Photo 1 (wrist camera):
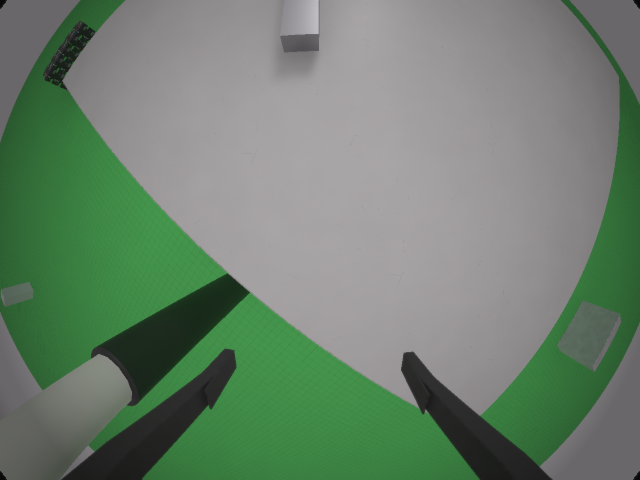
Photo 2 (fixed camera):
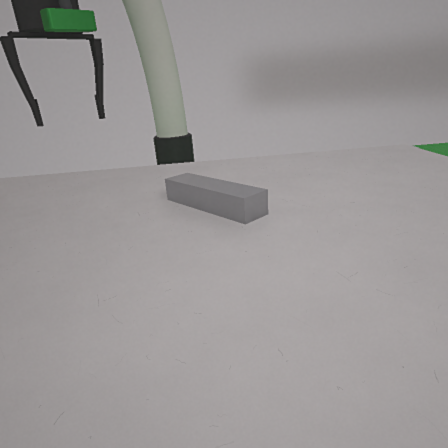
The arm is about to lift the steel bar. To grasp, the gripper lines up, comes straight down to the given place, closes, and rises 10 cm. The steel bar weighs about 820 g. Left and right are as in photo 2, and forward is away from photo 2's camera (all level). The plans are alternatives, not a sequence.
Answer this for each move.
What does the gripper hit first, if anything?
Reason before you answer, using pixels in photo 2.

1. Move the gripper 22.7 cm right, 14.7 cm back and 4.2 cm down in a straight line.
Path of the gripper's tip: [73, 122] to [219, 157]
Height above the table: 8.3 cm to 4.1 cm
Nothing is in the way.
Answer: Nothing

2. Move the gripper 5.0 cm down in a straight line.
Path of the gripper's tip: [73, 122] to [80, 154]
Height above the table: 8.3 cm to 3.3 cm
Nothing is in the way.
Answer: Nothing
